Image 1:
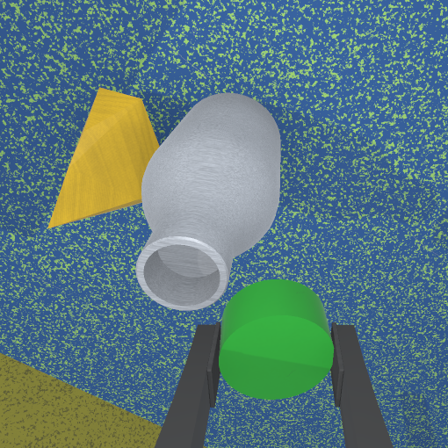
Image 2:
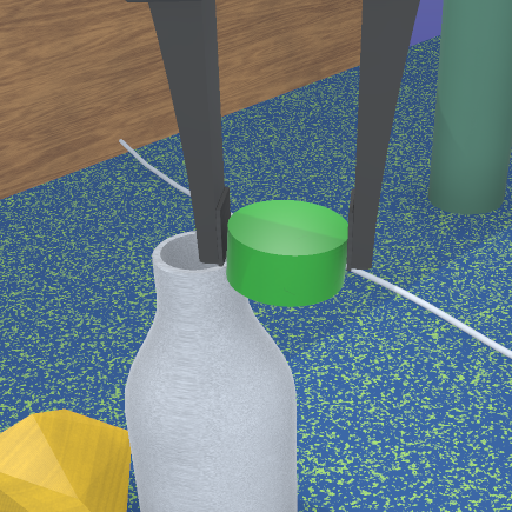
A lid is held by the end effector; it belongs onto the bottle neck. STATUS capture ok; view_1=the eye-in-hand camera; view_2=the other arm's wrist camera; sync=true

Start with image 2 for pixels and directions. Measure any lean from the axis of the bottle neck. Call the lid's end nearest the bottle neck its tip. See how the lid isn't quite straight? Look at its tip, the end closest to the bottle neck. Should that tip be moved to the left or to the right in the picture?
Right
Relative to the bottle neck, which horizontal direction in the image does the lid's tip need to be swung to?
Right
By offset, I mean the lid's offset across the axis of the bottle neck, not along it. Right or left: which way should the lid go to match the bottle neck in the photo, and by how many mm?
Left, 23.4 mm
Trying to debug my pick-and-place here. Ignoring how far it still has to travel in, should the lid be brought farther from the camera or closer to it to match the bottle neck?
Farther
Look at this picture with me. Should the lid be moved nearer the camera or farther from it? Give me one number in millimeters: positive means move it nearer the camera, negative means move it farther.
-19.4 mm
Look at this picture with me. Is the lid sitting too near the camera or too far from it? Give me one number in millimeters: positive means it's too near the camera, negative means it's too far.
+19.4 mm
